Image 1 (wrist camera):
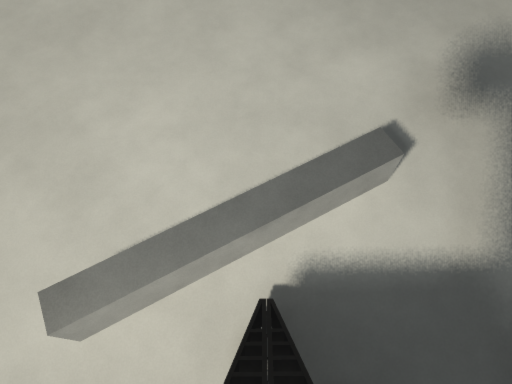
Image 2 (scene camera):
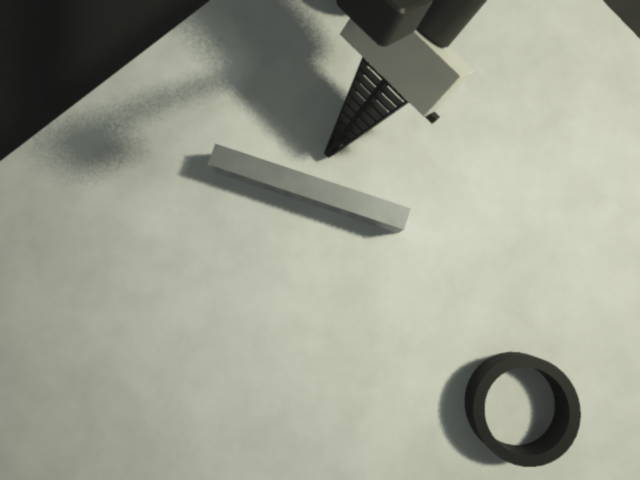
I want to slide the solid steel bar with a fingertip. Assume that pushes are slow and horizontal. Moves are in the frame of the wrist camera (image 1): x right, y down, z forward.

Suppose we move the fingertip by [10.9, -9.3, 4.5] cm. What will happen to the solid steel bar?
It slides along with almost no turn.
